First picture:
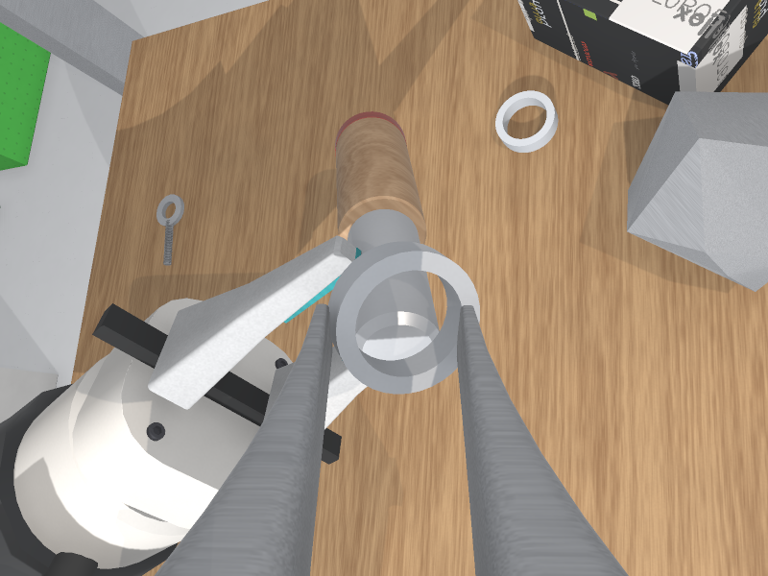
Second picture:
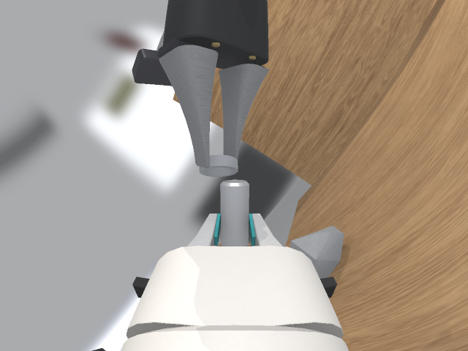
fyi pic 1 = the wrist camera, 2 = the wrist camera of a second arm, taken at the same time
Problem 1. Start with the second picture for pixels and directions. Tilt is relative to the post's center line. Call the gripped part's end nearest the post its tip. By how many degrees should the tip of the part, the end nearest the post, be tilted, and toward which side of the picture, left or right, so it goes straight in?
2° to the left
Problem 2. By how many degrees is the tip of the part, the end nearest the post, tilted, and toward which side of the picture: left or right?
2° to the right
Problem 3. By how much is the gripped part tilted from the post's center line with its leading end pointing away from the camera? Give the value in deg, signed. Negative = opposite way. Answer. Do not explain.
-22
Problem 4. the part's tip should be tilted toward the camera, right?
no
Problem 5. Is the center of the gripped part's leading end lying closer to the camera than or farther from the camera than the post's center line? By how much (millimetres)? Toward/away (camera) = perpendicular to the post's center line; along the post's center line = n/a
11.2 mm farther
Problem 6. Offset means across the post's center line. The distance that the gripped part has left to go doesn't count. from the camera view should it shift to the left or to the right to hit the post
to the right
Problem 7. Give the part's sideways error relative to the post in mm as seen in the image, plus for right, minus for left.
-11.3 mm
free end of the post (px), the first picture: (397, 352)
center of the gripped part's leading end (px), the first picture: (397, 311)
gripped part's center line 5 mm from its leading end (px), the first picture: (405, 319)
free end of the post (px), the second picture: (234, 181)
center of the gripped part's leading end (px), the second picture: (218, 171)
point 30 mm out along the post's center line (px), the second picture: (234, 136)
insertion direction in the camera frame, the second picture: [0.00, 1.00, 0.10]
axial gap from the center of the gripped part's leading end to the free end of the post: 5.3 mm
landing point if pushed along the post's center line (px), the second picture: (218, 179)
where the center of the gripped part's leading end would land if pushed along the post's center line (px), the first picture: (395, 294)
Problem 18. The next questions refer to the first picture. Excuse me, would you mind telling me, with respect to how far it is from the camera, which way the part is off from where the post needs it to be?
Too near the camera
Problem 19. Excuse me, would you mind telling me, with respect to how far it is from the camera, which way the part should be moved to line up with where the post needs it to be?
Farther from the camera
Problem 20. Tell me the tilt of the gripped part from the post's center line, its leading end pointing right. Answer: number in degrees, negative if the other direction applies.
-15
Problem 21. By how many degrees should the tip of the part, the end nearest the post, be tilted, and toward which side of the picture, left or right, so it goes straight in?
15° to the right
